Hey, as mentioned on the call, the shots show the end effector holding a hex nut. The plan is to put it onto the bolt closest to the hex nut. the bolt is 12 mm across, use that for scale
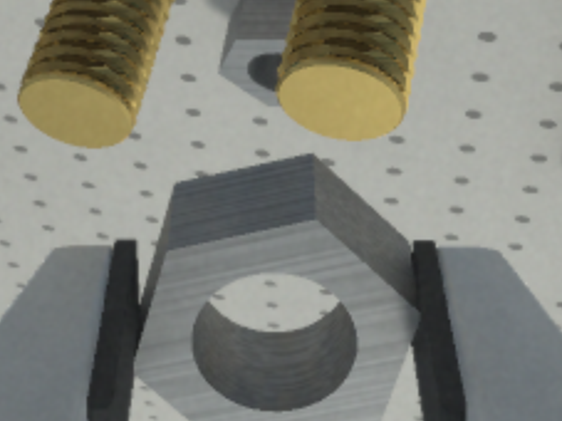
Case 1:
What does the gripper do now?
Tilt the hex nut's tail end 7.5 deg left and 28.6 deg farther from the camera, pivoting on its leading end. Shift the hex nut 2.5 mm right and 0.6 mm farther from the camera. Then slide it straight on.

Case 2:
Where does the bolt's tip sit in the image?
[339, 104]

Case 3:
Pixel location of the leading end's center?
[273, 268]

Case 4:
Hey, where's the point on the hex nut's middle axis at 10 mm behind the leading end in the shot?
[274, 342]

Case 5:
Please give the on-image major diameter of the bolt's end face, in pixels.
132 px

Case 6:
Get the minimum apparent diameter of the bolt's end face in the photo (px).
76 px

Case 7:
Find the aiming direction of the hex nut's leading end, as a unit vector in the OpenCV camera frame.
[0.06, -0.38, 0.92]

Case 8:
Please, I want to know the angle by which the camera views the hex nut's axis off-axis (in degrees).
32.9 deg

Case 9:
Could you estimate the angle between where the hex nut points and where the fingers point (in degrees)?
0.0 deg

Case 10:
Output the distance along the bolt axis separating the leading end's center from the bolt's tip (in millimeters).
17.7 mm

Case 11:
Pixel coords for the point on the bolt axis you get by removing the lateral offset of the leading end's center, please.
[302, 279]

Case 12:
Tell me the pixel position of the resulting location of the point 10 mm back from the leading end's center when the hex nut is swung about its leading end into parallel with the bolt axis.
[248, 381]

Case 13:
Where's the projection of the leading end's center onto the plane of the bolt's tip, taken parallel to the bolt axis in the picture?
[312, 93]
